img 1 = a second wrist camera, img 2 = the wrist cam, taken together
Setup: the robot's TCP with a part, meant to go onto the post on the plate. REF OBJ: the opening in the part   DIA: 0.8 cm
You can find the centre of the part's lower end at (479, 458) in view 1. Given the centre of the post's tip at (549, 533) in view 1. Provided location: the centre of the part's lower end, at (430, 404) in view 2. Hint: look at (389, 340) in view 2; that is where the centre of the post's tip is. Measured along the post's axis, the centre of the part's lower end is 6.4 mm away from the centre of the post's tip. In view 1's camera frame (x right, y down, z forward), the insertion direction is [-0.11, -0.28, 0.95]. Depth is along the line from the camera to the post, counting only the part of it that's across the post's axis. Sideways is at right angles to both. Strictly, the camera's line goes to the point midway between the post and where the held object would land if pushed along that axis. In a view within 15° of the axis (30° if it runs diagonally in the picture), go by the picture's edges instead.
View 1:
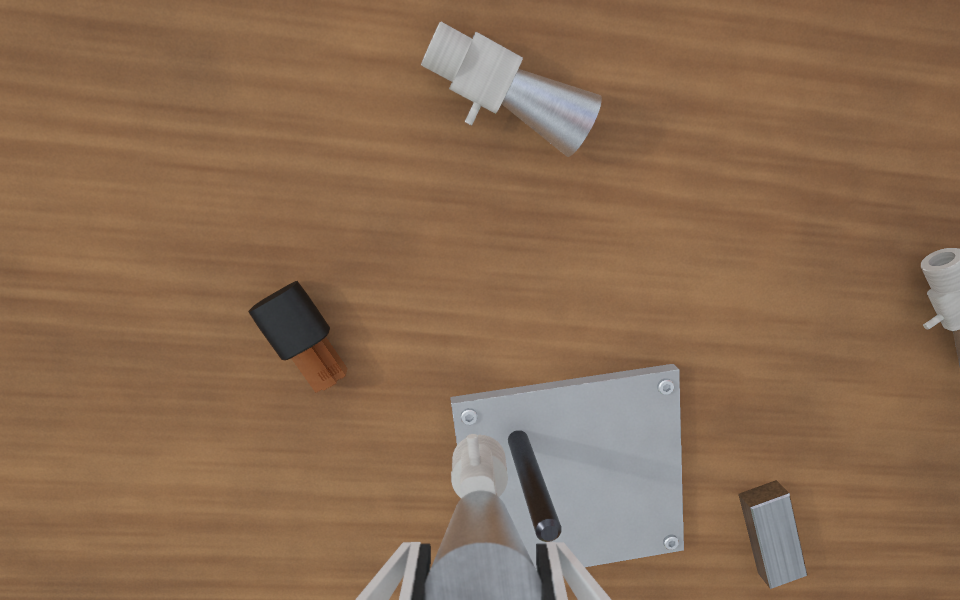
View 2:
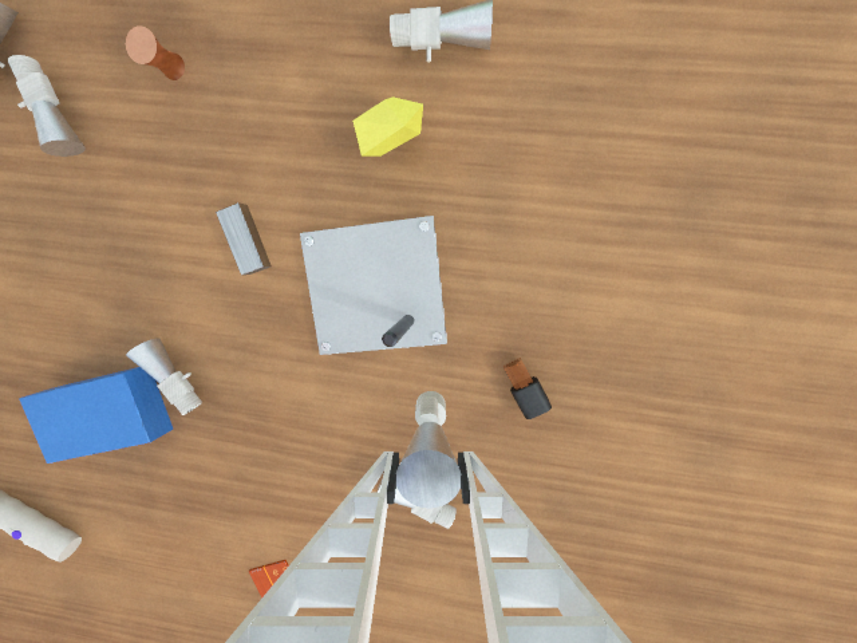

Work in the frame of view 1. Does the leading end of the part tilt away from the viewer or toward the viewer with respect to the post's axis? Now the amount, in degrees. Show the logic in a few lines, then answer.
If it were straight, the part would be seen about 30° from end-on
It's seen about 26° from end-on
Its rear end leans 30 - 26 = 4° toward the viewer, so its leading end points away from the viewer
=> away, 4 degrees
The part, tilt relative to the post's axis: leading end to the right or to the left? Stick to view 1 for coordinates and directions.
right
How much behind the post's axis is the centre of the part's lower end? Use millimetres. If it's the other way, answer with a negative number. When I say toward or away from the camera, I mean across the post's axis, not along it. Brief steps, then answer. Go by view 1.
View 1: leading end at (479, 458), post at (549, 533)
View 2: leading end at (430, 404), post at (389, 340)
Let g be the gap along the axis, d the offset away from view 1's camera, and s the offset to the right in view 1
s ≈ -12.5 mm
In view 1 it looks -21.9 mm out along the axis: 0.61 g + 0.79 d + 0.04 s = -21.9
In view 2 it looks 7.5 mm out along the axis: 0.31 g - 0.49 d + 0.81 s = 7.5
Solving: g = 6.3 mm, d = -32.0 mm
=> -32.0
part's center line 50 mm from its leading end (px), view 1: (483, 589)
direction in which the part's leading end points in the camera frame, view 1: [-0.02, -0.23, 0.97]
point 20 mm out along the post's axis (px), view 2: (378, 350)
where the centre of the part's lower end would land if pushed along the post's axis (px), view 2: (432, 398)
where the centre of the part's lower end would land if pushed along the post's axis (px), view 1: (476, 446)
